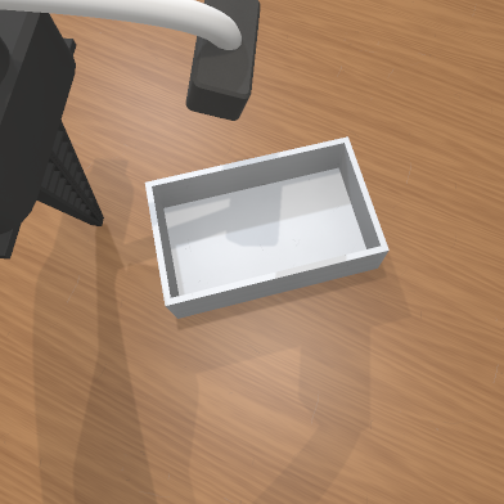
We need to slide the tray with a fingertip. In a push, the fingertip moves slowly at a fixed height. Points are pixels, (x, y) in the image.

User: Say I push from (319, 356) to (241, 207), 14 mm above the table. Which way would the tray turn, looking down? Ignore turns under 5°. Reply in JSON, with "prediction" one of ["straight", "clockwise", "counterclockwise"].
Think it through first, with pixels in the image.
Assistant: In the image, it goes mostly up.
The center of mass is at (264, 229).
The push's line passes left of the center of mass.
Pushing up, left of the center of mass, turns it clockwise.
Answer: {"prediction": "clockwise"}
